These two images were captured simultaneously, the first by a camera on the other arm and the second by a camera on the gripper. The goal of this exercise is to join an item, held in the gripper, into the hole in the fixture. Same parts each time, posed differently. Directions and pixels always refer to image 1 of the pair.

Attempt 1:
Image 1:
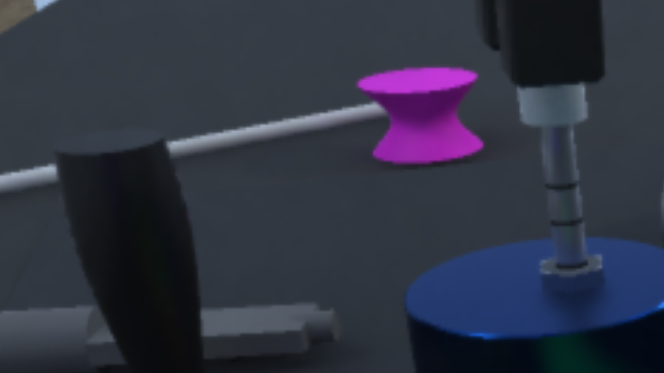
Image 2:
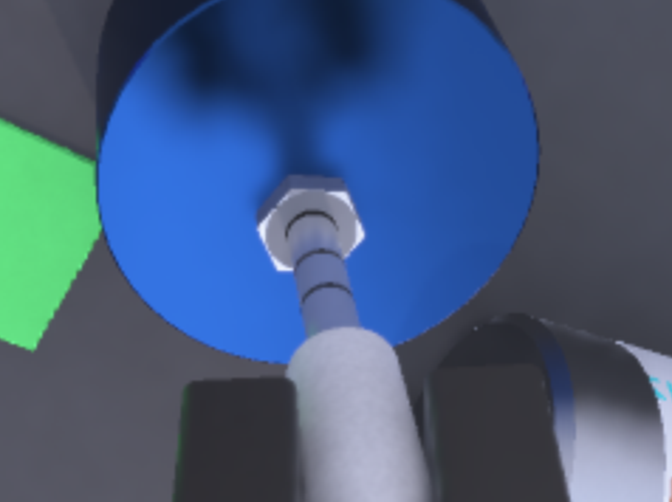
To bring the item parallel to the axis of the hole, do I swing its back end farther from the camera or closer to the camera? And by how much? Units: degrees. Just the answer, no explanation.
0.0°

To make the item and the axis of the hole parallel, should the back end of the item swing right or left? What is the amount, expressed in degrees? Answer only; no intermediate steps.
0.0°

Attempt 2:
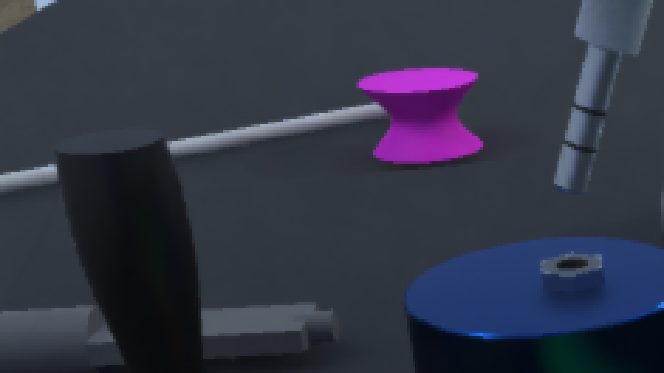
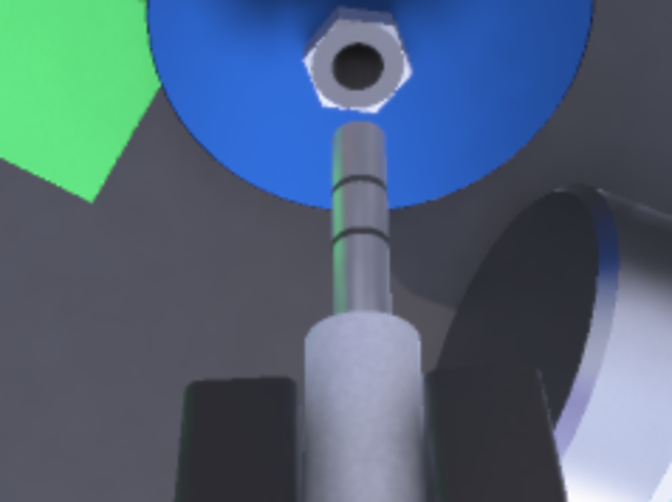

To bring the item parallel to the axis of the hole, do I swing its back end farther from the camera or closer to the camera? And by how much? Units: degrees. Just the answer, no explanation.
closer, 2.0°

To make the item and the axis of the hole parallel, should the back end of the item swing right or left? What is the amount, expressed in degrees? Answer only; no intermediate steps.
left, 19.9°
